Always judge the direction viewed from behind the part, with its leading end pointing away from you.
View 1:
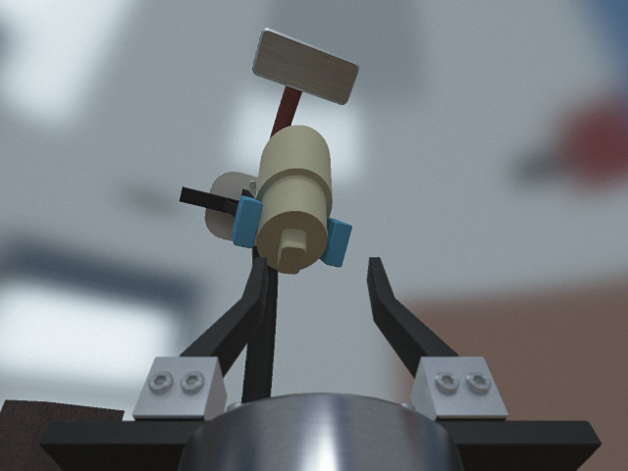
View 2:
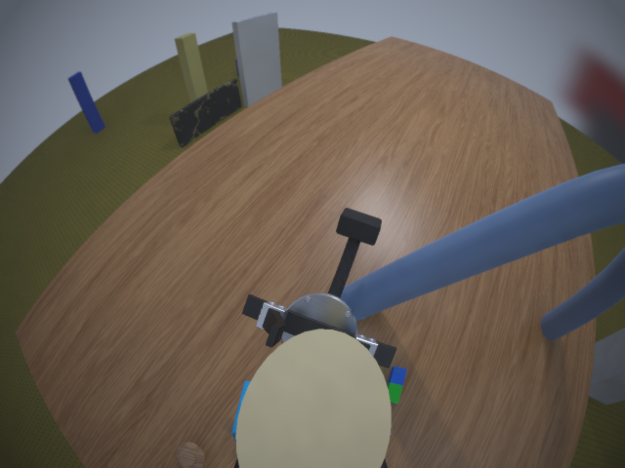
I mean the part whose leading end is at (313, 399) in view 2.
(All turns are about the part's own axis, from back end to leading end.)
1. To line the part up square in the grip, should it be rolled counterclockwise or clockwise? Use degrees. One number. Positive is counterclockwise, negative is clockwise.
10
